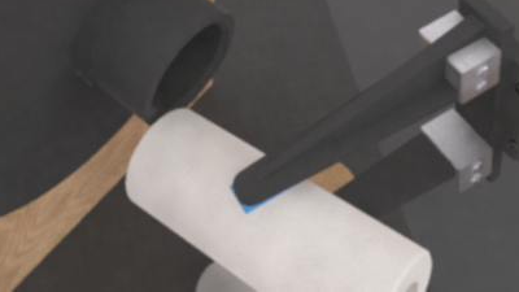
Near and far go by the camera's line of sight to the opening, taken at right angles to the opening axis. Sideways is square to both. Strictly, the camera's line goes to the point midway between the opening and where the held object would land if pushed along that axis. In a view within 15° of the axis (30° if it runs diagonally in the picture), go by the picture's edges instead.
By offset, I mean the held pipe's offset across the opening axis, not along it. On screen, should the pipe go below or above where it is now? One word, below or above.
above

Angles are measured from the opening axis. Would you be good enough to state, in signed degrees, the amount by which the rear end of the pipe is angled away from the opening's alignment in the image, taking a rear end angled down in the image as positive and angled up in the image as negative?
-6°

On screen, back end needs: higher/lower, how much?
Lower, 6°

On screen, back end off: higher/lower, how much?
Higher, 6°

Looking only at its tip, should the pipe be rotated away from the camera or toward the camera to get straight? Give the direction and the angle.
Toward the camera, 14°

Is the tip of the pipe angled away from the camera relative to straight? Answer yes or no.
yes

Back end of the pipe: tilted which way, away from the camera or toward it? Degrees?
Toward the camera, 14°
